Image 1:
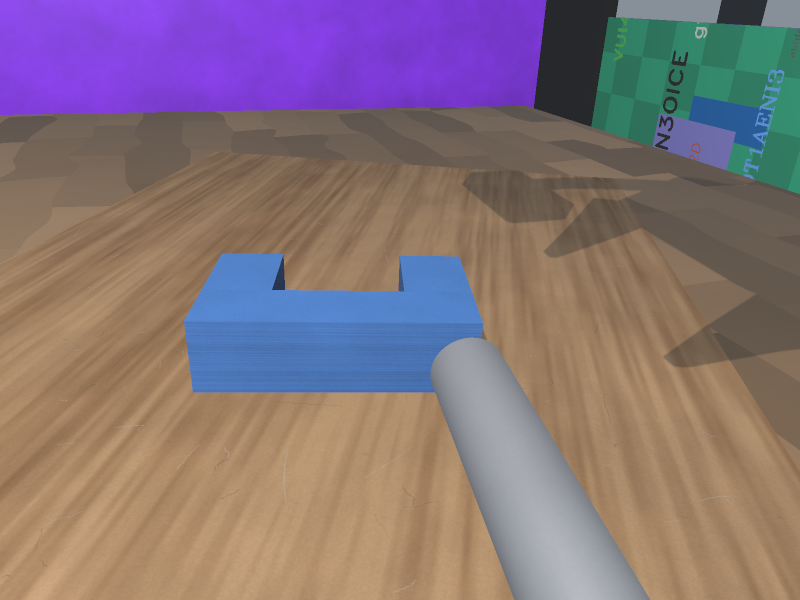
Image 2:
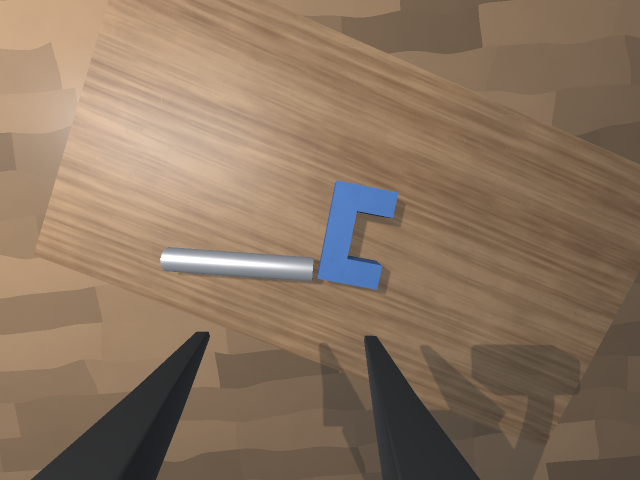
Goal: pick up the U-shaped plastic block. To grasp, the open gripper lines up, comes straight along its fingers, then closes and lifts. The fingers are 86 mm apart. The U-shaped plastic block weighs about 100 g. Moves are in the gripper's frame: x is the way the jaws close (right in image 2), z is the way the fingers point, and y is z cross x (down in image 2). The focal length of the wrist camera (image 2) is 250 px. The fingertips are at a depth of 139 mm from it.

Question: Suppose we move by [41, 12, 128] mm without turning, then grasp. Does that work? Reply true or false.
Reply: true

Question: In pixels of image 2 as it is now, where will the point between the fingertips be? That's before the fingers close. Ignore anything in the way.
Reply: [343, 239]

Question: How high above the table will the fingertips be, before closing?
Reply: 16 mm

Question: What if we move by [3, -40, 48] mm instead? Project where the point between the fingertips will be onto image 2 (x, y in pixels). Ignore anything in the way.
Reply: [297, 231]

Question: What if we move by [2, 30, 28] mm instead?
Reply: [295, 331]
